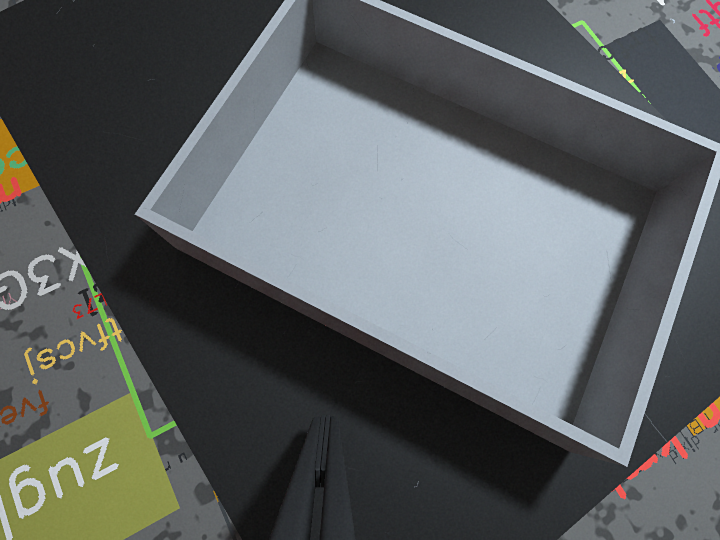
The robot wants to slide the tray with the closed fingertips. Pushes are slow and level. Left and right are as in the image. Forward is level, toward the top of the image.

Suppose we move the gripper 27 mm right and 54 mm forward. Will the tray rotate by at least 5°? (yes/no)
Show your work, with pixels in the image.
The push goes from (325, 422) to (393, 284).
In the image, it goes mostly up.
The center of mass is at (430, 208).
The push's line passes through the center of mass.
Pushing up, through the center of mass, slides it with almost no turn.
Answer: no

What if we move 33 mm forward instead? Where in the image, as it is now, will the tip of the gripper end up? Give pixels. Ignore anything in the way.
(327, 335)
